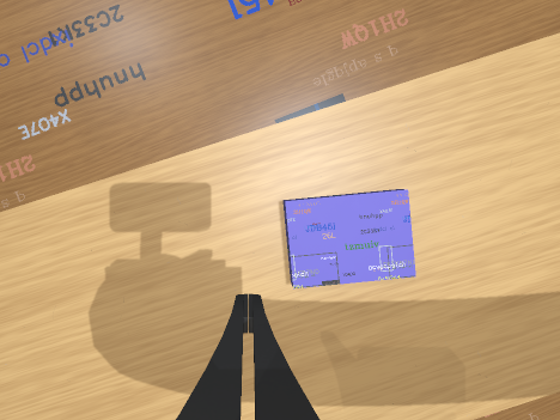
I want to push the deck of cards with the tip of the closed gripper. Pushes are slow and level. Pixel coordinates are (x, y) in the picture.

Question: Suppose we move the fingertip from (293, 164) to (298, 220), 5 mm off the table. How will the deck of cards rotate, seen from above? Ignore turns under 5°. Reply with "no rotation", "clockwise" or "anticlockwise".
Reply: anticlockwise
